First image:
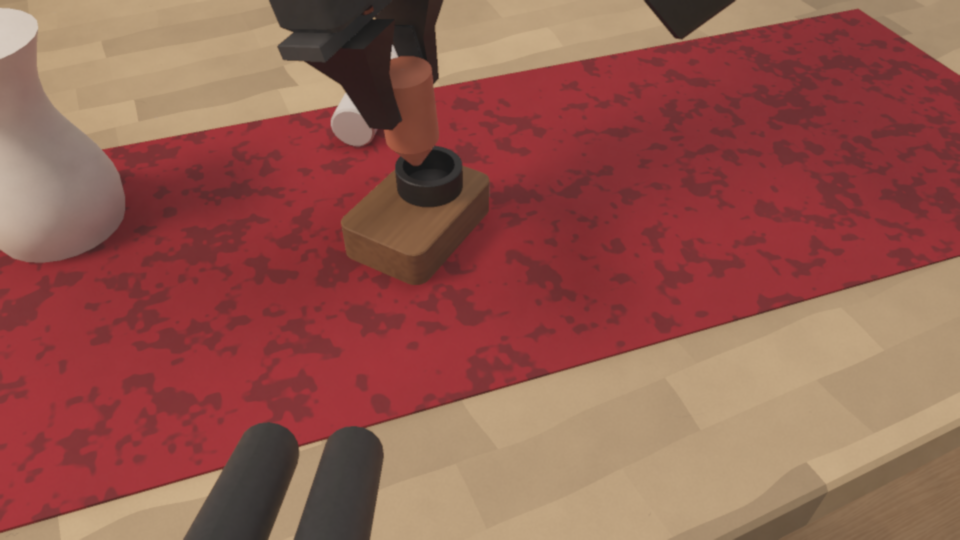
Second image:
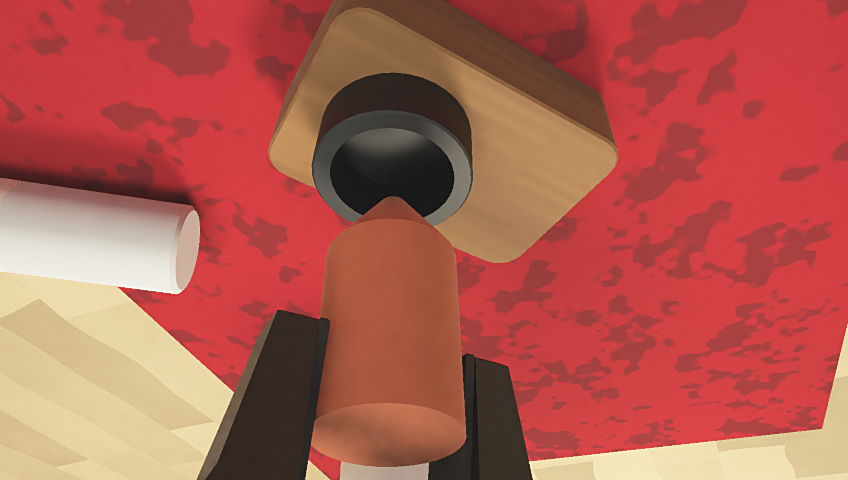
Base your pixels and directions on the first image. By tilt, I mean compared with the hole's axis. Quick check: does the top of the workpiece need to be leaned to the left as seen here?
No.

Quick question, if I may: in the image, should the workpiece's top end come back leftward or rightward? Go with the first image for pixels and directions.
It should come back 3° rightward.

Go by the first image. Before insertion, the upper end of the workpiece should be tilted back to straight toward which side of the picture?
Right

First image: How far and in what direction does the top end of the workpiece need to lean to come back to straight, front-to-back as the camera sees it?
2° away from the camera

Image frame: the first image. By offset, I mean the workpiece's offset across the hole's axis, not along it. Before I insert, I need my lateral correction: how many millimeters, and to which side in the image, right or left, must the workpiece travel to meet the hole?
5 mm, right

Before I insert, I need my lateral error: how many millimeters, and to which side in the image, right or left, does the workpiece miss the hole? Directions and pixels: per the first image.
5 mm, left

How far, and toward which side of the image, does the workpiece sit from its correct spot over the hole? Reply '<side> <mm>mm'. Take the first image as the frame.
left 5mm
